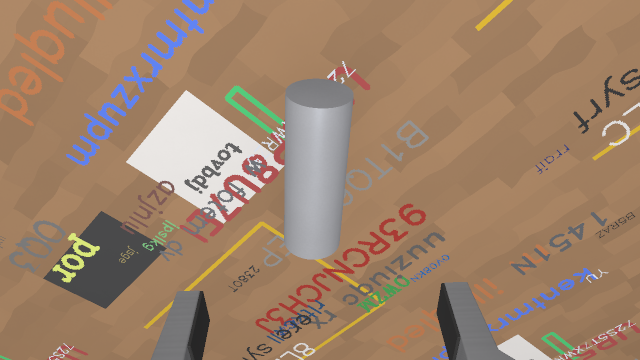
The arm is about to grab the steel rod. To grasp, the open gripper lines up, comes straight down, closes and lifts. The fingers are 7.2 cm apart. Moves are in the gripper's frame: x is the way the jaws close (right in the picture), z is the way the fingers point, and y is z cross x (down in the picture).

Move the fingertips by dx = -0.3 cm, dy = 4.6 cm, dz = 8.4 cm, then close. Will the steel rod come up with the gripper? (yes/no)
yes
